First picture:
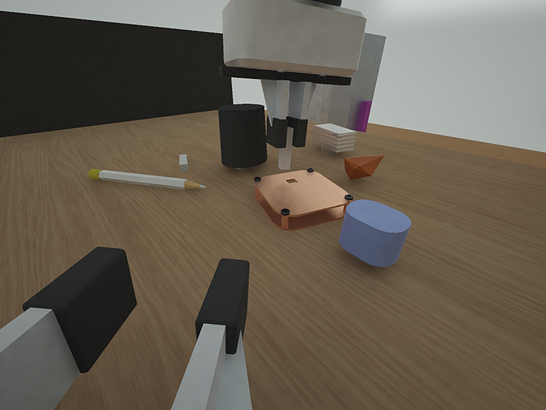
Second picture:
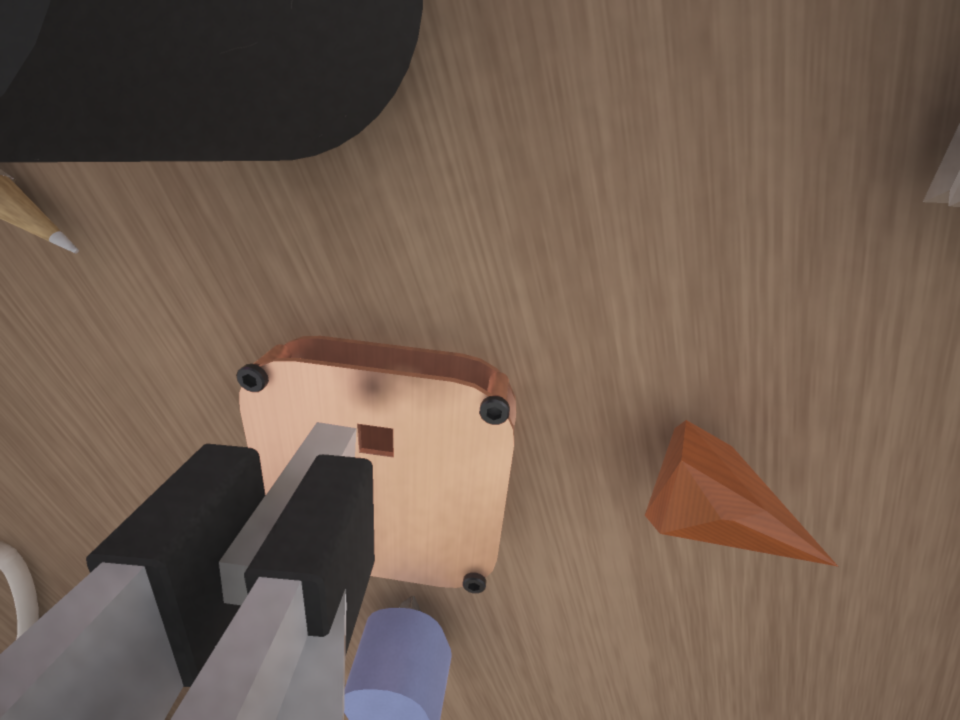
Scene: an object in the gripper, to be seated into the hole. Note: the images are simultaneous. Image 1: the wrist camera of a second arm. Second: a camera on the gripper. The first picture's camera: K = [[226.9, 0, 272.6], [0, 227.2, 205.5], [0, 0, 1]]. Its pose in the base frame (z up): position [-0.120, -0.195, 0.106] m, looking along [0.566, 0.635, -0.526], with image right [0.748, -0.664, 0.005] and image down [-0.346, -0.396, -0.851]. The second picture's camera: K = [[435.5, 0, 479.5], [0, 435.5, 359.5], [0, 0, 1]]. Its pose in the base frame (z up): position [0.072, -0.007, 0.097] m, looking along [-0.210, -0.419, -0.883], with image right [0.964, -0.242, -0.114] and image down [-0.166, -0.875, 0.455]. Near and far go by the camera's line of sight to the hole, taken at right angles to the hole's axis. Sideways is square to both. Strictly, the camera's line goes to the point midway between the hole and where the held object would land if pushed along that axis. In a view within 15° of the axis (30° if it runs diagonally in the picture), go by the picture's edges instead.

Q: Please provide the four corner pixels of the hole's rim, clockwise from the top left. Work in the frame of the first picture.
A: (285, 180), (293, 178), (298, 182), (289, 183)
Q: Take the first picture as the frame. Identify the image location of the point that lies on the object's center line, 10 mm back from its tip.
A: (284, 157)
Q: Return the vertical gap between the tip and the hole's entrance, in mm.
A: 10.9
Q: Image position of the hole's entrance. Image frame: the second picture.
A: (375, 440)
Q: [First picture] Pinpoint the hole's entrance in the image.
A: (291, 181)
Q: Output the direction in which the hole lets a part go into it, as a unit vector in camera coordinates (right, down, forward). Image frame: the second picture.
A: [0.11, -0.45, 0.88]
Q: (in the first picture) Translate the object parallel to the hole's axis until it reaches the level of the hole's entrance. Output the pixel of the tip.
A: (283, 178)
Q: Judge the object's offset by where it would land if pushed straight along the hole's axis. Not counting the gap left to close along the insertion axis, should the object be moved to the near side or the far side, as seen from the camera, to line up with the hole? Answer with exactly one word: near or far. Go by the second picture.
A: far
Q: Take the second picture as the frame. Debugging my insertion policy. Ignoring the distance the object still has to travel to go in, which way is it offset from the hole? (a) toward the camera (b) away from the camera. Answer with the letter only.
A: a
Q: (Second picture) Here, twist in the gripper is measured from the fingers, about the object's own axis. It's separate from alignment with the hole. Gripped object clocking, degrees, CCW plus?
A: -4.3°
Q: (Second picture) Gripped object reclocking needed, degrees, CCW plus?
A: +4.3°
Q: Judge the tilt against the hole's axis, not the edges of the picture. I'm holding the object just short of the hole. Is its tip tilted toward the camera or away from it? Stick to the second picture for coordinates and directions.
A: Away from the camera.
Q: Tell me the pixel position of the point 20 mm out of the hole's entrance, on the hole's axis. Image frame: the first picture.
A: (292, 160)
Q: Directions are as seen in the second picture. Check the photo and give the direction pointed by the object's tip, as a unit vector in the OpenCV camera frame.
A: [0.04, -0.41, 0.91]
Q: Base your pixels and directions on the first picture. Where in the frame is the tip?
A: (283, 168)
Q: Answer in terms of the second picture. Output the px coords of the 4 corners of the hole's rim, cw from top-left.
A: (357, 423), (392, 428), (393, 457), (359, 452)
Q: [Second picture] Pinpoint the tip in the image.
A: (336, 441)
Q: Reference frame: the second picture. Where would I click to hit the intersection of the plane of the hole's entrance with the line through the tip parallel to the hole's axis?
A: (354, 413)
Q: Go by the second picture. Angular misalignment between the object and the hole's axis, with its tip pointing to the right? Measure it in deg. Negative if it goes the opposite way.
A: -2.3
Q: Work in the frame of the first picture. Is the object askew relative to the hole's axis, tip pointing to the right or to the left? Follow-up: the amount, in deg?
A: 2.2° left
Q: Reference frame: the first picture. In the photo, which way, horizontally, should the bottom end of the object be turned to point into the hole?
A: Right
